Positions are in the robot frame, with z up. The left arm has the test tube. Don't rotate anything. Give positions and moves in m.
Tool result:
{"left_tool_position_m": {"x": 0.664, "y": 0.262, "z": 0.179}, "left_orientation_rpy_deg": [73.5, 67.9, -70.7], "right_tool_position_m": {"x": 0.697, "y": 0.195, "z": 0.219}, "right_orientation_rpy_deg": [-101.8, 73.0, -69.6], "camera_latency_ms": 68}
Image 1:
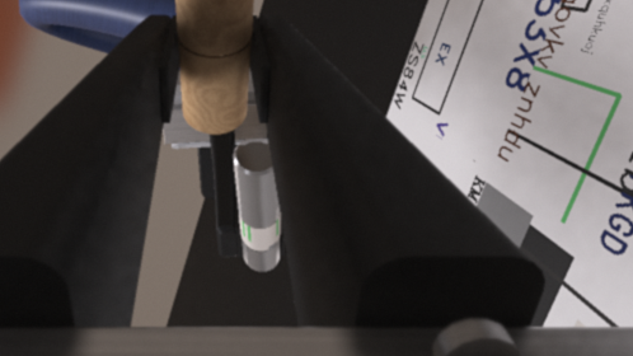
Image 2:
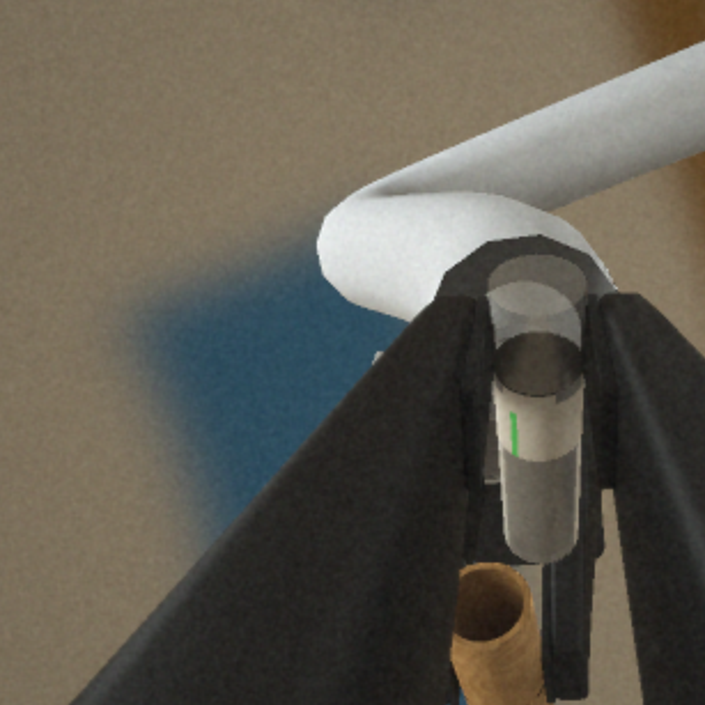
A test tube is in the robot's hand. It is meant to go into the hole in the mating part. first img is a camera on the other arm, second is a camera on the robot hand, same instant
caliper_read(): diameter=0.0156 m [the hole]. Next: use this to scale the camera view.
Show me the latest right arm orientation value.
[-101.8, 73.0, -69.6]
